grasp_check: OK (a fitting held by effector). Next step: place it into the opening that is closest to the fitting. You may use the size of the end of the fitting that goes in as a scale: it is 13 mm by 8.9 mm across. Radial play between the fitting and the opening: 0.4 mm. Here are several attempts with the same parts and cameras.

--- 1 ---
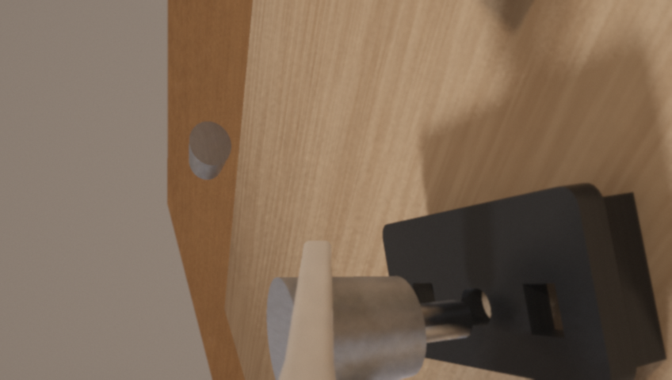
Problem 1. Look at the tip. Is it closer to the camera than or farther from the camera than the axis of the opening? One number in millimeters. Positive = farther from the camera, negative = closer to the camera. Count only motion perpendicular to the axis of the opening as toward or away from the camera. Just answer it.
-1.5
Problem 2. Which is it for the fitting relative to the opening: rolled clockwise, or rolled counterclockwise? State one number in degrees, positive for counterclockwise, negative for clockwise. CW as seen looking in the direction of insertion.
-3.5
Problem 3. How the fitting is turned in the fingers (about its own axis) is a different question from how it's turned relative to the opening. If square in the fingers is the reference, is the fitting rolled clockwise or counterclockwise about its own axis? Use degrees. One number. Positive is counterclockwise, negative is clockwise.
24.4
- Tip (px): [460, 318]
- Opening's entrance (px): [475, 307]
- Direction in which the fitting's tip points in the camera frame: [0.95, -0.06, 0.30]

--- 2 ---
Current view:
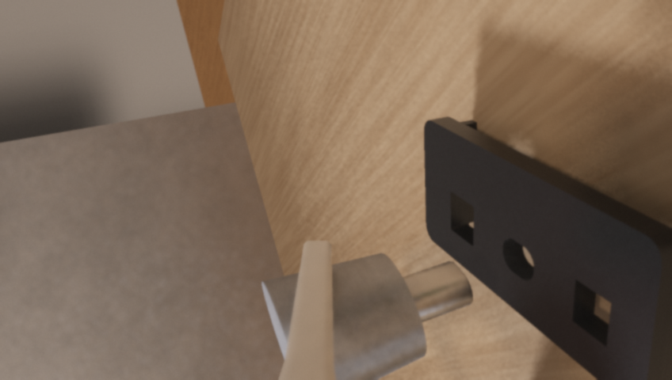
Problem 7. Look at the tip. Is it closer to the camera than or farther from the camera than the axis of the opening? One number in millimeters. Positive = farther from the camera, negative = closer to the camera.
-5.8
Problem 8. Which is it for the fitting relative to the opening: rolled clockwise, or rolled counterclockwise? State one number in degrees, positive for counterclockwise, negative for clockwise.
-5.2
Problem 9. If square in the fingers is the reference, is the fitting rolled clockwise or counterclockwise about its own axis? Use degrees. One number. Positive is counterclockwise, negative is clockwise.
-6.3
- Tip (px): [461, 282]
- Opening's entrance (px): [517, 259]
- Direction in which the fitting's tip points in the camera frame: [0.93, -0.30, 0.20]

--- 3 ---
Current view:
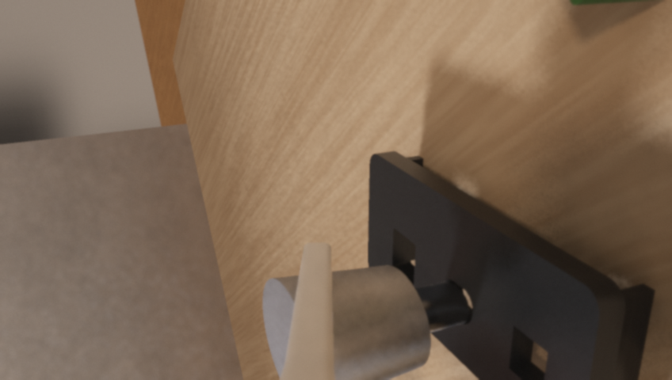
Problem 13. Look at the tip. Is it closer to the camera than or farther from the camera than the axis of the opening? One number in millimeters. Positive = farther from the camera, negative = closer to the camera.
0.0
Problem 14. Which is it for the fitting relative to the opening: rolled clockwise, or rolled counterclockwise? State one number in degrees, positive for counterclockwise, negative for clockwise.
0.0
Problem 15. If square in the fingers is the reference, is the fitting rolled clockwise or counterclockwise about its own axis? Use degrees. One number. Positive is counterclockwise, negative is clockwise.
0.0
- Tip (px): [455, 301]
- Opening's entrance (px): [457, 301]
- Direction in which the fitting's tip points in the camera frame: [0.91, -0.15, 0.38]
